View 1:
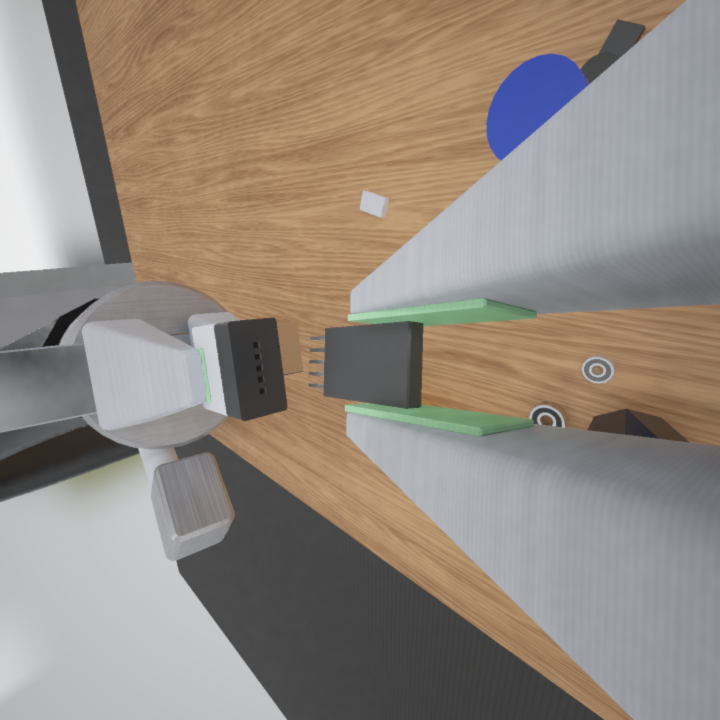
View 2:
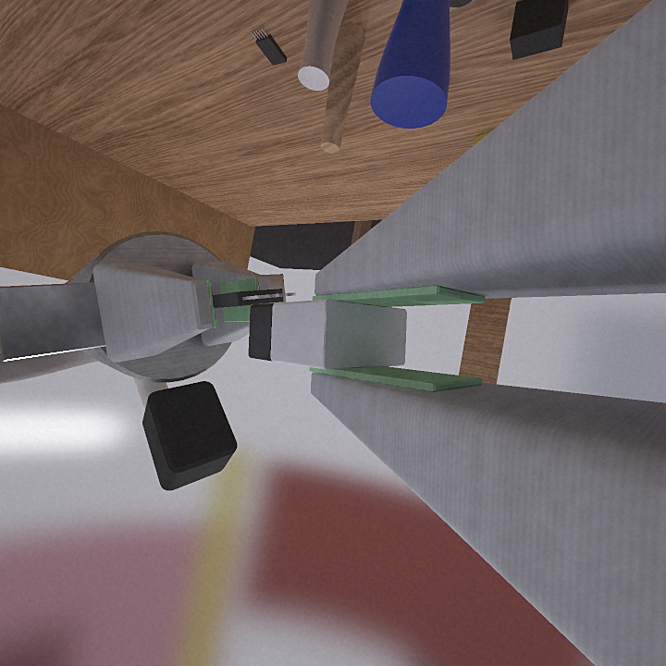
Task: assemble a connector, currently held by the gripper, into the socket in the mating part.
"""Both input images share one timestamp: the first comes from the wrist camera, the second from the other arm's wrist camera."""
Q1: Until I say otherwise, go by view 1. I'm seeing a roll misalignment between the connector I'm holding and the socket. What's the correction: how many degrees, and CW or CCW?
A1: 10.1° CCW
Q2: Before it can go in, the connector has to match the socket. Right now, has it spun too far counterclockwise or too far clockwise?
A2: clockwise
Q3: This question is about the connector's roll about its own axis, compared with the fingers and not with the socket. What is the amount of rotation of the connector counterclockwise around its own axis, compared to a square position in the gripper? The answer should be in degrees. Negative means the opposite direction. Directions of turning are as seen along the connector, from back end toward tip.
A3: 0.3
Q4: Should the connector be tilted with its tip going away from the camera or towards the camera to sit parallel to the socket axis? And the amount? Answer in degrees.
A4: 0.0 degrees
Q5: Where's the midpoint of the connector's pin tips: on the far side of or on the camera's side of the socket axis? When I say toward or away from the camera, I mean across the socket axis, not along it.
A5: far side
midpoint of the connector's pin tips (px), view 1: [310, 361]
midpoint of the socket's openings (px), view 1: [259, 368]
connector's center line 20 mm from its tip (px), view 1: [372, 363]
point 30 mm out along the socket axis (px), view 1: [344, 373]
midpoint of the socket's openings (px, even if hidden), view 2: [291, 332]
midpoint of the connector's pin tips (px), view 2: [277, 295]
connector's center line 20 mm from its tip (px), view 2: [238, 299]
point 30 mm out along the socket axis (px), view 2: [231, 330]
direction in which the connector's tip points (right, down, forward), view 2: [0.67, 0.02, -0.74]
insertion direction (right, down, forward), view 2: [0.67, 0.02, -0.74]
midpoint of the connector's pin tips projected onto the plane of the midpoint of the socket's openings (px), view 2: [293, 293]
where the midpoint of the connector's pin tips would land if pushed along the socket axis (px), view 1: [294, 361]
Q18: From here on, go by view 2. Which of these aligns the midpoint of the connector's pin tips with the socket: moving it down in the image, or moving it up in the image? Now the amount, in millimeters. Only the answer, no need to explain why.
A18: 8.9 mm down
